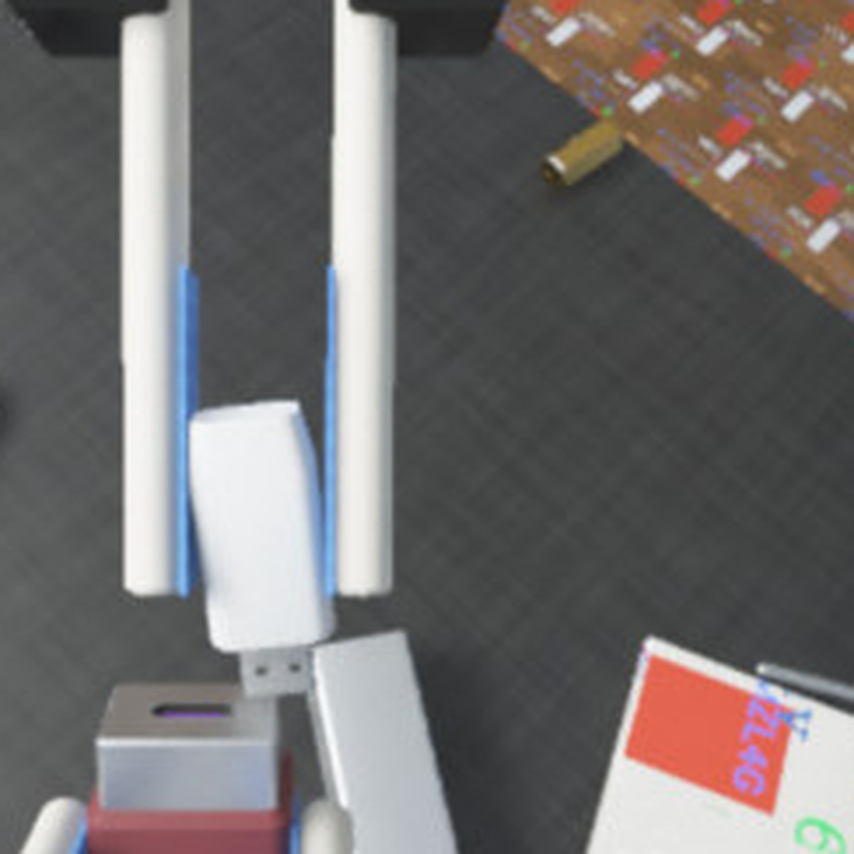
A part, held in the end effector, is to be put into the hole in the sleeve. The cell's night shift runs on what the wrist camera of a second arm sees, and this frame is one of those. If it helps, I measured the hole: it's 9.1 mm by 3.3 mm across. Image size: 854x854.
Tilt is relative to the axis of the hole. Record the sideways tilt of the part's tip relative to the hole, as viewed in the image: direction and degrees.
Right, 6.4°
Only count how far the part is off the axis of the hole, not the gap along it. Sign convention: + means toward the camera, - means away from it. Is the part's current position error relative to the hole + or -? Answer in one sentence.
The error is -.
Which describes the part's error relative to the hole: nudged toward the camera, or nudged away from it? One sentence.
It's nudged away from the camera.
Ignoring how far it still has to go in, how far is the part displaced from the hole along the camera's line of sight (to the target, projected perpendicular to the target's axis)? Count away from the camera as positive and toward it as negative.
+2.8 mm
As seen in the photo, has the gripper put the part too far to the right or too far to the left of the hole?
It has put it too far to the right.
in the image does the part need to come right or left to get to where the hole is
left
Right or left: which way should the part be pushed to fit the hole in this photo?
It should be pushed to the left.
